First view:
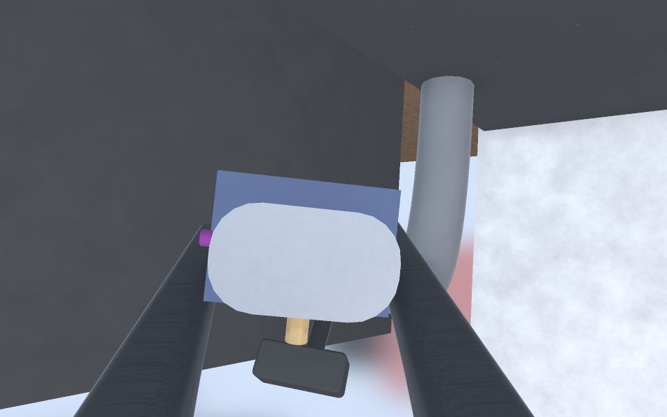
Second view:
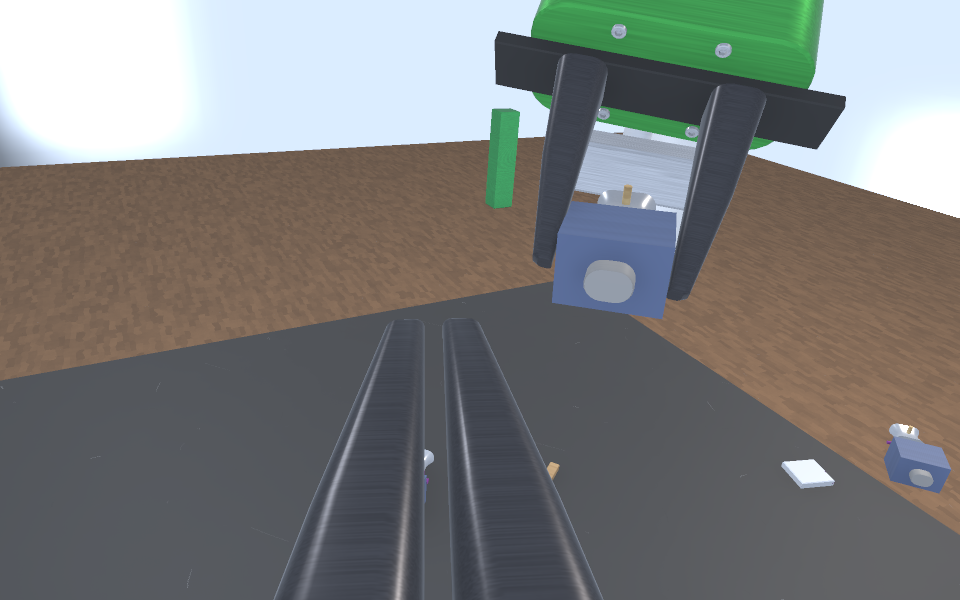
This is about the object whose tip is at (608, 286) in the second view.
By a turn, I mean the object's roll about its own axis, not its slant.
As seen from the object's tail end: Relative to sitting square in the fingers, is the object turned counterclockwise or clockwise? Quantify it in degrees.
Clockwise, 7°
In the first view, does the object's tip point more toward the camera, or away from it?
Away
